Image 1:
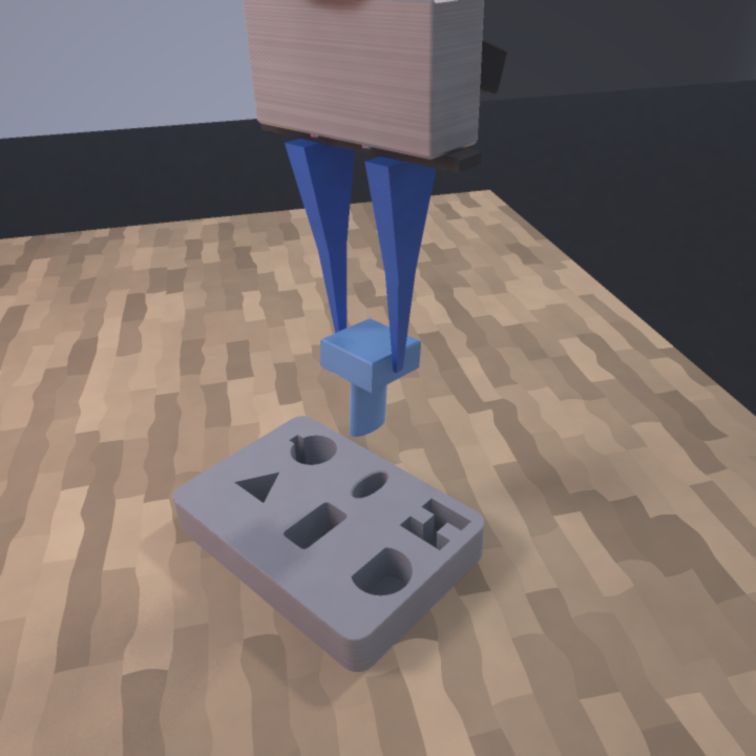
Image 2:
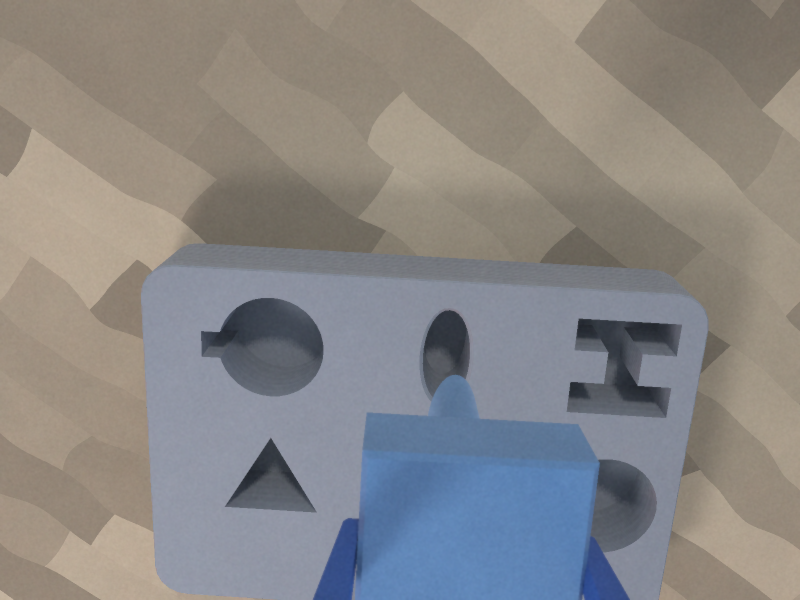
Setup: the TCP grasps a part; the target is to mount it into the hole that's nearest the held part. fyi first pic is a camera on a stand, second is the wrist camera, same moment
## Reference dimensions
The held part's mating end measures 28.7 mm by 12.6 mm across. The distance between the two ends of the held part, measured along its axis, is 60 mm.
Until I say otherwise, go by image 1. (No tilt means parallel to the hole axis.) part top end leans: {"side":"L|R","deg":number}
{"side":"R","deg":4}
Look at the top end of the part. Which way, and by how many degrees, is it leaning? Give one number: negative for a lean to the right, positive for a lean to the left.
-4°
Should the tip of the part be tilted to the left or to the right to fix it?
The tip should be tilted to the right.
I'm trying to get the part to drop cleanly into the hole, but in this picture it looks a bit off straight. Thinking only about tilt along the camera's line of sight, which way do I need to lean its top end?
Toward the camera
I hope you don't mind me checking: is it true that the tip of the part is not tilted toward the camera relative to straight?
No
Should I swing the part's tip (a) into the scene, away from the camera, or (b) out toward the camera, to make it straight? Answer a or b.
a
